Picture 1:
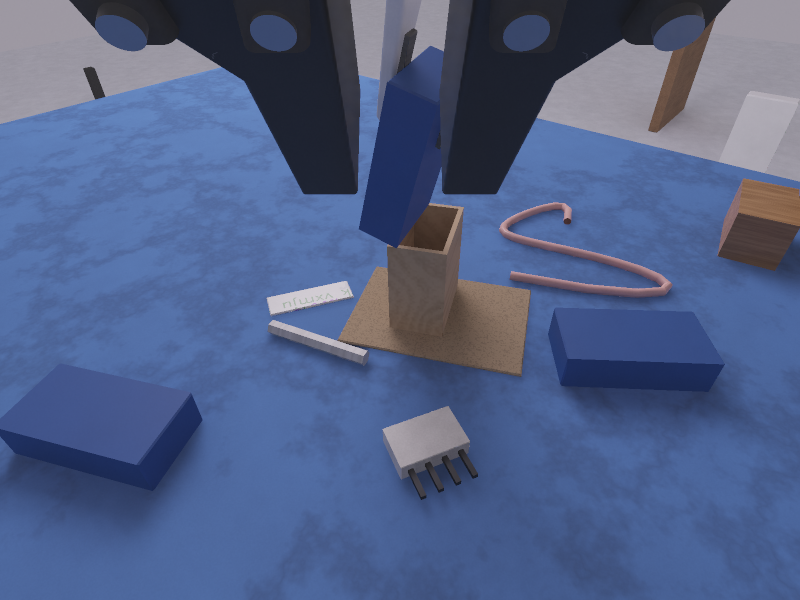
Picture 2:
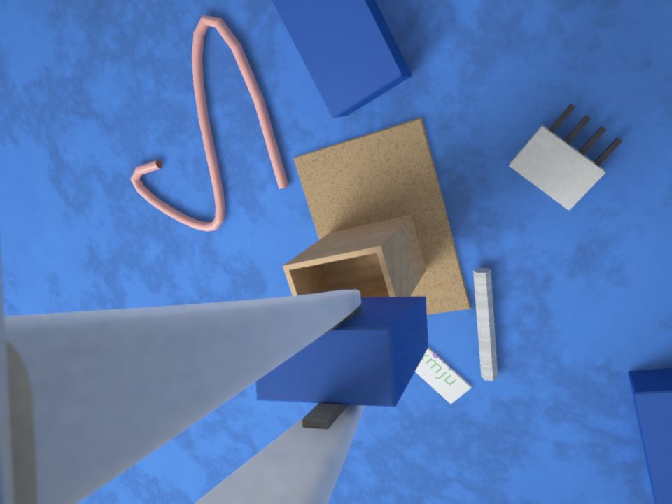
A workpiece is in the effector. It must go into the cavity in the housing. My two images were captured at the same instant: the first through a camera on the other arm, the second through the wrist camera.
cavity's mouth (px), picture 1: x=427, y=225
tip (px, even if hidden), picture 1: x=395, y=217
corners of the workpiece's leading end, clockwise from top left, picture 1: x=394, y=189, x=426, y=205, x=395, y=247, x=360, y=230
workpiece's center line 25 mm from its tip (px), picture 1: x=405, y=176
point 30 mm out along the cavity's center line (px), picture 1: x=429, y=172
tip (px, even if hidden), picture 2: x=379, y=321
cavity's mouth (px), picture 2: x=339, y=288
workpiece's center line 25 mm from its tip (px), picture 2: x=365, y=332
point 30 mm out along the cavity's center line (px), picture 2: x=311, y=317
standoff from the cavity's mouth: 1.5 cm
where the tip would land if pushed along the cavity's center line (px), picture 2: x=389, y=306
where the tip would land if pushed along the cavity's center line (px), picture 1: x=395, y=243
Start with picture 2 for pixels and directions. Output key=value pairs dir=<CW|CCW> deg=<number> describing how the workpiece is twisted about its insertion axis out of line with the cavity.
dir=CW deg=9
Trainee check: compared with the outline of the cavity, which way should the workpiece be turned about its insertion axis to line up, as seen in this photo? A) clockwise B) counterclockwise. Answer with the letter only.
B
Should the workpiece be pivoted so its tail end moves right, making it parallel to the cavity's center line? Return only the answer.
no
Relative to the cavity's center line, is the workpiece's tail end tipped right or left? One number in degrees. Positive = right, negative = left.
3
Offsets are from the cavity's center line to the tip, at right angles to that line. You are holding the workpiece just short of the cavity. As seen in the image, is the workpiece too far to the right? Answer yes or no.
Yes
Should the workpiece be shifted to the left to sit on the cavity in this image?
Yes
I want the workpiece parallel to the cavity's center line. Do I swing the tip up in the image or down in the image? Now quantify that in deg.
17° up
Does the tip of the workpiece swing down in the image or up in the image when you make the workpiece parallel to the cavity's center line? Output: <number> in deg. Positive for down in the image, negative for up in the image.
-17
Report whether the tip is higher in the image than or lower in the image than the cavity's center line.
lower
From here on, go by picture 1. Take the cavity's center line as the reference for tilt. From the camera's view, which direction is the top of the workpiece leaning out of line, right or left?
Right
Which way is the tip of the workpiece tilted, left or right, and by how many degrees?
Left, 12 degrees
